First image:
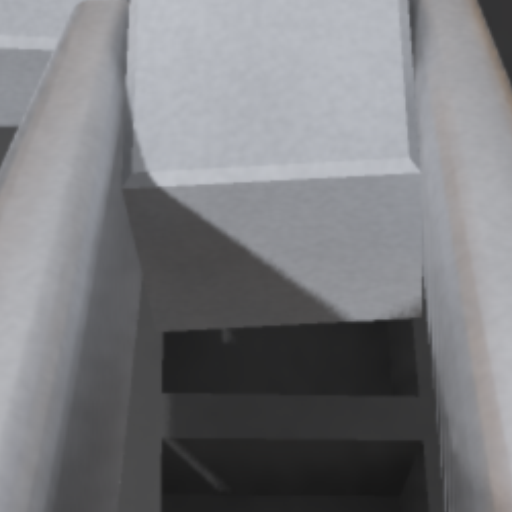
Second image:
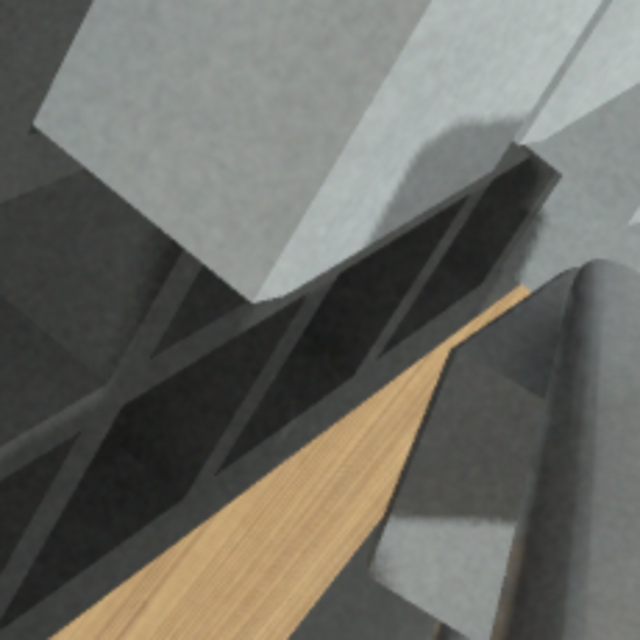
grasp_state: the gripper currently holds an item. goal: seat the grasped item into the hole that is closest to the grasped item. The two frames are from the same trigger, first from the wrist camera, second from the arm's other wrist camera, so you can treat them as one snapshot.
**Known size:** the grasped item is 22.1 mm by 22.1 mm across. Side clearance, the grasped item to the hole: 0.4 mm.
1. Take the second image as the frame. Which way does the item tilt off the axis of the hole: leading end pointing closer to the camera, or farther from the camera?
farther

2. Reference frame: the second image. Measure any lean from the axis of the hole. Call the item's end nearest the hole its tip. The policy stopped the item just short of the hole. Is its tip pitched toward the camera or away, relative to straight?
Its tip is pitched away from the camera.

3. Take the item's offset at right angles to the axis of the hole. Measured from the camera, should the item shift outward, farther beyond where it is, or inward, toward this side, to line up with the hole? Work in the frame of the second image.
Outward

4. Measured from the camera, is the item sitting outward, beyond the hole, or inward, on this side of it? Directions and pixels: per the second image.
Inward

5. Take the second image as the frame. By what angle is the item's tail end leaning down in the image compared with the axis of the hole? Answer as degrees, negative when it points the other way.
-8

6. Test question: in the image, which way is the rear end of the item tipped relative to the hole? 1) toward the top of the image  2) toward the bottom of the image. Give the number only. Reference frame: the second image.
1
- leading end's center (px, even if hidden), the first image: [287, 212]
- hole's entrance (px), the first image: [287, 279]
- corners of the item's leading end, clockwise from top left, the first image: [172, 119], [397, 107], [411, 313], [167, 326]
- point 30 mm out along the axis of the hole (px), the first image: [335, 92]
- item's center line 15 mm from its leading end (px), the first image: [276, 118]
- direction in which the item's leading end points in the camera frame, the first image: [0.03, 0.65, 0.76]
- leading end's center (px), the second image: [466, 410]
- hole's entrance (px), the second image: [347, 329]
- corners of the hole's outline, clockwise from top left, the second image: [339, 273], [472, 191], [353, 376], [213, 477]
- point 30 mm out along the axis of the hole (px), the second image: [625, 555]
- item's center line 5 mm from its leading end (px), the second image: [517, 440]
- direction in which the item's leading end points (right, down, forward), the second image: [-0.86, -0.48, 0.19]
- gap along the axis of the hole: 12.3 mm
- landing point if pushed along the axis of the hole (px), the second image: [353, 317]
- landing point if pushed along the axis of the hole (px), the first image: [270, 283]
